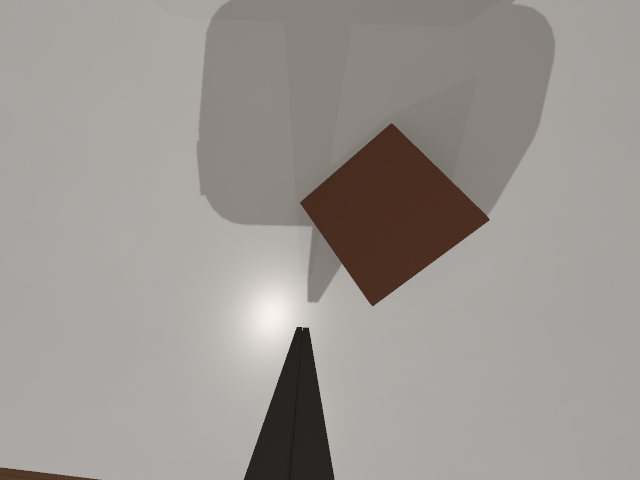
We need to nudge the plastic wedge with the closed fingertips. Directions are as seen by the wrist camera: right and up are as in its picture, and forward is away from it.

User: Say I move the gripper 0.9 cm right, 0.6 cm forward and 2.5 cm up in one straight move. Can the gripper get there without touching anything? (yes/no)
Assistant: yes
